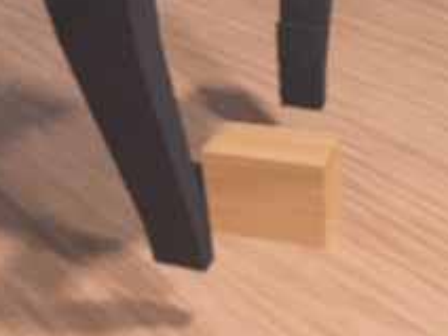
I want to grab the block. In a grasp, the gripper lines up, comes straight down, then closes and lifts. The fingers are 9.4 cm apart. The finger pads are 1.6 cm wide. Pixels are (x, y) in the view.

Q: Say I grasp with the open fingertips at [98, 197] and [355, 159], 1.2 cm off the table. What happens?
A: A finger catches its edge, and pushes it aside.
